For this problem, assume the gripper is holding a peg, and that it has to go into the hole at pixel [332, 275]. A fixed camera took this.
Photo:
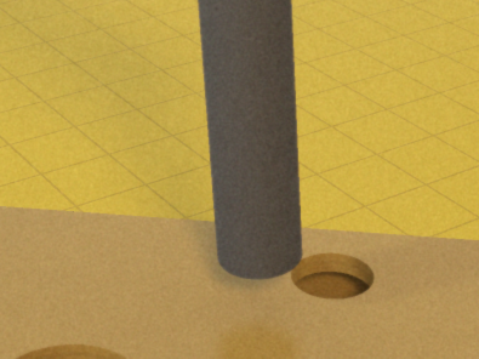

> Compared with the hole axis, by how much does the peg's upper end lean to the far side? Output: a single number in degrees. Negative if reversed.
-2

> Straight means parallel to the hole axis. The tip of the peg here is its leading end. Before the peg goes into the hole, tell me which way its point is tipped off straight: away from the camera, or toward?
Away

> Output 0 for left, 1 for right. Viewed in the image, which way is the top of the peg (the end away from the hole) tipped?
0

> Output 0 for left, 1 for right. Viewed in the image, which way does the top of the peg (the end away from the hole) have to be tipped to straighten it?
1

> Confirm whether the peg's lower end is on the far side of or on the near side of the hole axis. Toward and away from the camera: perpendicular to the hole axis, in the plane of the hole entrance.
Near side

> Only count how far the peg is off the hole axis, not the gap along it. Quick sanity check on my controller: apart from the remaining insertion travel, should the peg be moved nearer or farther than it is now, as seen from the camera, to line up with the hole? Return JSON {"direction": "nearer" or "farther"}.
{"direction": "farther"}

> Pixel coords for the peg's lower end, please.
(259,254)

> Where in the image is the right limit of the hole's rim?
(374,276)

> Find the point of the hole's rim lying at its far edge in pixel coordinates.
(331,253)

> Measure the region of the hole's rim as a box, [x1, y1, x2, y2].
[290, 253, 373, 299]

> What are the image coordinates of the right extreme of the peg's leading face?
(302,253)

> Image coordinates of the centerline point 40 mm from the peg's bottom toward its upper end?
(247,47)

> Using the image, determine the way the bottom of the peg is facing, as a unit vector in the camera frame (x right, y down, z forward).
[0.06, 0.90, 0.44]

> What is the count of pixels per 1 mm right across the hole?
5.5

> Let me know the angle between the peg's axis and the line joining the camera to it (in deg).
56 deg

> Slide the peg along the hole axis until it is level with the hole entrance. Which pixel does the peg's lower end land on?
(259,302)

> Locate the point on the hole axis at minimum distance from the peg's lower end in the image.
(333,228)

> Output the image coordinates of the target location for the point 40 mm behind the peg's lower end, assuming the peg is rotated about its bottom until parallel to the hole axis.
(261,43)
